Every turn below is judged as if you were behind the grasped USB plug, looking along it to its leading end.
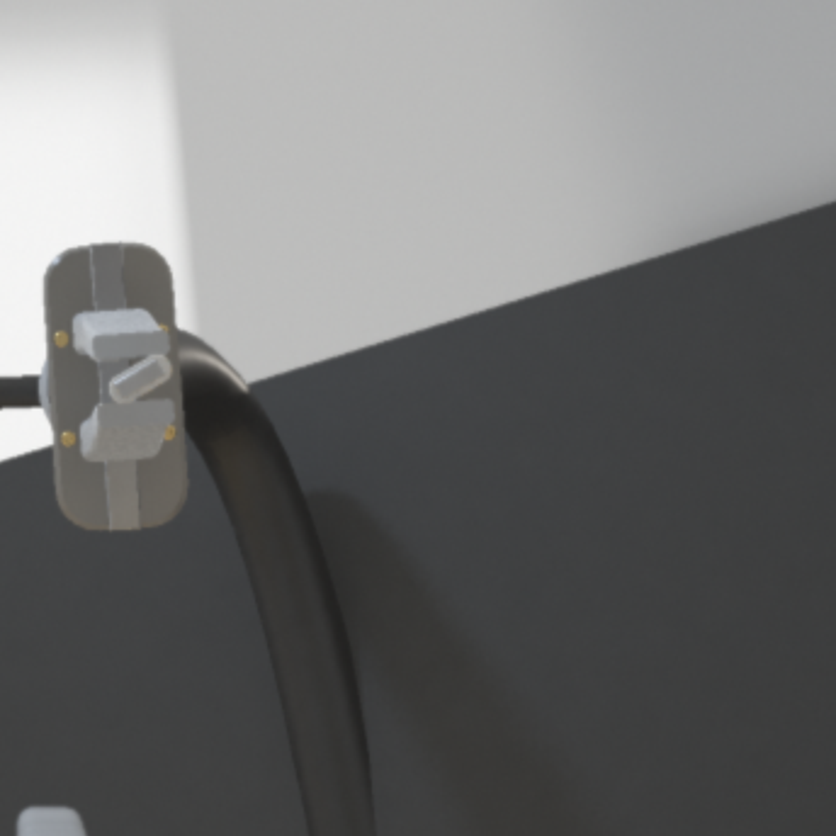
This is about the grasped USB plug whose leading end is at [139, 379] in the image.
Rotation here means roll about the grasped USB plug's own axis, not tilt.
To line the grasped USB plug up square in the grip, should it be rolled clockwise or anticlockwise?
anticlockwise
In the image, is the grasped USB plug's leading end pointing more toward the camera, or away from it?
toward
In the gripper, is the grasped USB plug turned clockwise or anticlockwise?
clockwise
